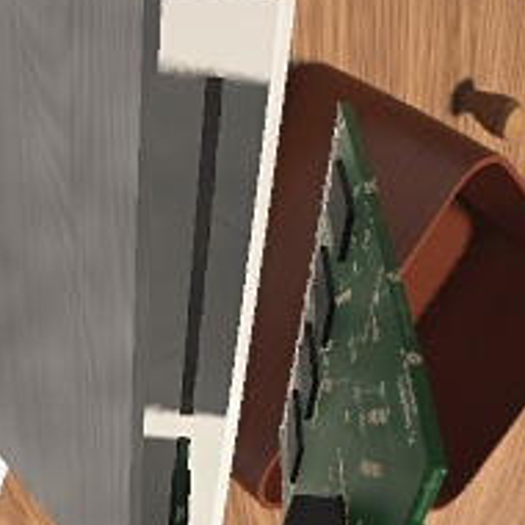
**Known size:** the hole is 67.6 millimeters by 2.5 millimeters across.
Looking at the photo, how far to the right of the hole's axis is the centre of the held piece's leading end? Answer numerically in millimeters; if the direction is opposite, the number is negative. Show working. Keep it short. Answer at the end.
Leading end at x=311, y=289, hole at x=198, y=269
Gap along the axis ≈ 2.5 mm
Pushed straight in, it lands at x=310, y=280
Its miss has a component of 110.9 px to the right
Scale that way ≈ 6.14 px/mm
Offset = 110.9 / 6.14 = 18.1 mm
So: 18.1

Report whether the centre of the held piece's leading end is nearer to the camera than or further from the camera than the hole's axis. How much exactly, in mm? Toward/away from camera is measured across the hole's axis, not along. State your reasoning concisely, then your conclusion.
Leading end at x=311, y=289, hole at x=198, y=269
Gap along the axis ≈ 2.5 mm
Pushed straight in, it lands at x=310, y=280
Its miss has a component of 15.8 px further from the camera
Scale that way ≈ 4.98 px/mm
Offset = 15.8 / 4.98 = 3.2 mm
So: further, 3.2 mm
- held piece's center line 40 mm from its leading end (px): x=332, y=475
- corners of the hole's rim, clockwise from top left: x=205, y=78, x=223, y=80, x=192, y=414, x=179, y=413
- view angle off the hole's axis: 35 degrees
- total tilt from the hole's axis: 0 degrees
